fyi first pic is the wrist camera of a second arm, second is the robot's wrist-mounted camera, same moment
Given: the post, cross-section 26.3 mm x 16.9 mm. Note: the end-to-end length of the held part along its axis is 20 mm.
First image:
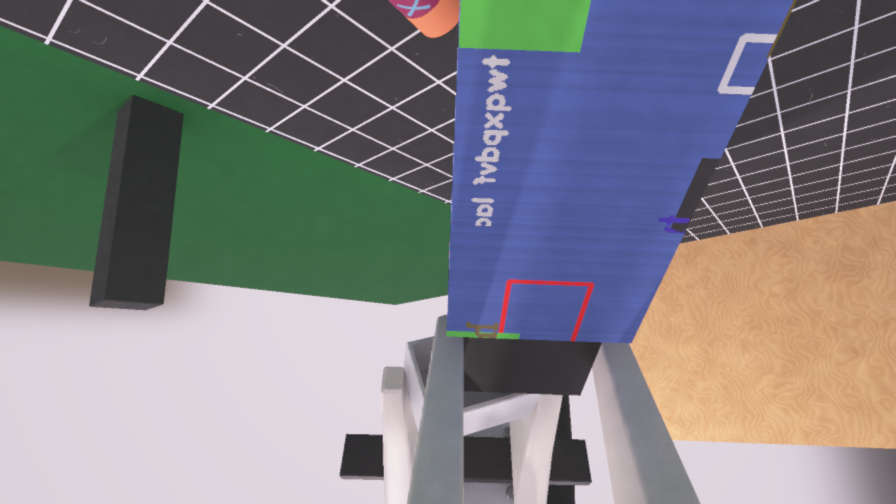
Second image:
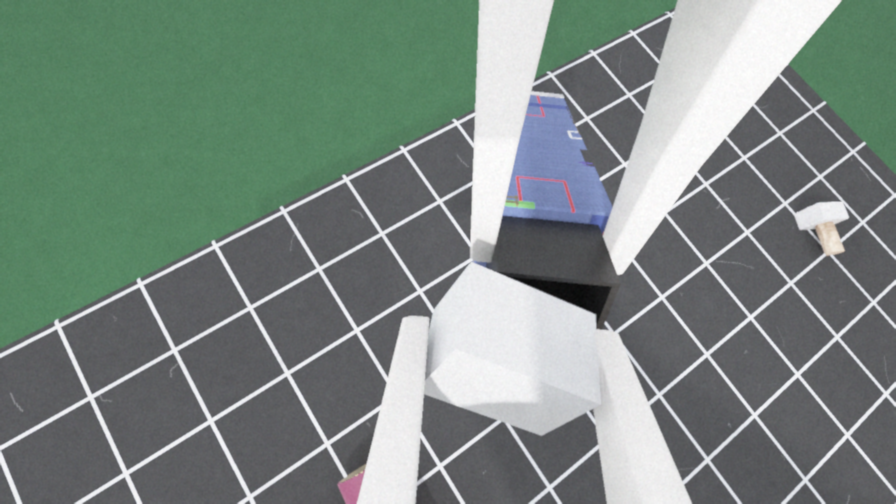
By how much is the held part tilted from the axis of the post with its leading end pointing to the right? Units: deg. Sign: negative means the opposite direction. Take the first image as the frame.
8

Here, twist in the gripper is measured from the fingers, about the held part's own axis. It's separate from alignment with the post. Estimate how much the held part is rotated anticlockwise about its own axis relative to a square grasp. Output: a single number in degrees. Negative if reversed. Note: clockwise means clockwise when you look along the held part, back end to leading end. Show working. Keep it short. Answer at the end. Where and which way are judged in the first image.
Across its leading end, its midline runs from (417, 380) to (532, 350)
Square in the fingers, that would run from (415, 360) to (537, 369)
So it's rolled about 19° clockwise
So: -19

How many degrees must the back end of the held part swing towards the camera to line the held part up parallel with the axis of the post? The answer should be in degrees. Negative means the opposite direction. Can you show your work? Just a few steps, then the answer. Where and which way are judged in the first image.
Leading end at (476, 364)
20 mm back along its center line: (464, 395)
If it were straight, that would be at (471, 408)
The difference has a component of 10.8 px further from the camera
At about 3.39 px/mm, that's 10.8 / 3.39 = 3.2 mm
Its back end leans asin(3.2 / 20) = 9° that way, so its leading end points nearer to the camera
So: 9

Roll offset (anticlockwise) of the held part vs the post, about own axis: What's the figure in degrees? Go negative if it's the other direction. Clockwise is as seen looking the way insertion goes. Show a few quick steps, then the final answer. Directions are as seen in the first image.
Across its leading end, its midline runs from (417, 380) to (532, 350)
Matched to the post, that would run from (415, 359) to (537, 370)
So it's rolled about 20° clockwise
So: -20
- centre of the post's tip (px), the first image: (516, 360)
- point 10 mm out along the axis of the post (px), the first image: (511, 384)
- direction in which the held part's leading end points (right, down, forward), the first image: [0.12, -0.61, -0.79]
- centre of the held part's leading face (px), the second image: (511, 311)
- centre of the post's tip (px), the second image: (550, 306)
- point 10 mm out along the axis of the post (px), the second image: (556, 340)
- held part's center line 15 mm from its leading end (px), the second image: (505, 373)
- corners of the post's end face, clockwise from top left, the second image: (497, 271), (621, 283), (598, 337), (487, 327)
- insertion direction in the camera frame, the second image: [0.05, -0.60, 0.80]
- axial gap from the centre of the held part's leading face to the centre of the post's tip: 2.5 mm
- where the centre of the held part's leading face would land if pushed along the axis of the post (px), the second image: (510, 303)
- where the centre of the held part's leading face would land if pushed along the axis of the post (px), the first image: (477, 358)

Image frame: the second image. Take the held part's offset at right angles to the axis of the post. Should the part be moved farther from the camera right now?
Yes

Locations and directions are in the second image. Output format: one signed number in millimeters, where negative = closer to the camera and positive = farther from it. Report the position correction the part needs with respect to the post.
2.3

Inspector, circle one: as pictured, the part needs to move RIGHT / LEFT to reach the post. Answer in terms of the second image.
Right

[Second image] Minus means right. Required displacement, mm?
-8.7 mm

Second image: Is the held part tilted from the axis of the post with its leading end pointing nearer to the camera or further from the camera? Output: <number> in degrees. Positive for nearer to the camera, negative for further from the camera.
9

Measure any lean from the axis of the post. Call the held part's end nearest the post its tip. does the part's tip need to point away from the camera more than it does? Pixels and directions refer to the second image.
yes
